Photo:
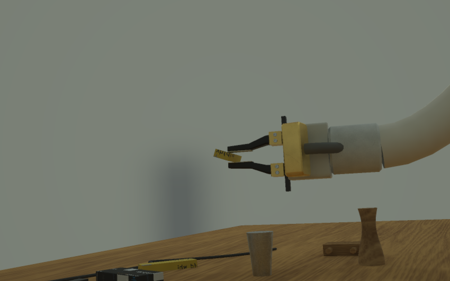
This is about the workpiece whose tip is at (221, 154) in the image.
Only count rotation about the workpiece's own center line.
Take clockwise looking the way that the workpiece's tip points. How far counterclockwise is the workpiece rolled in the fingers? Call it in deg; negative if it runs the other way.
19.8
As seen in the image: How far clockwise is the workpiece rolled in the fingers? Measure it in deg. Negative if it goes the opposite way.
19.8
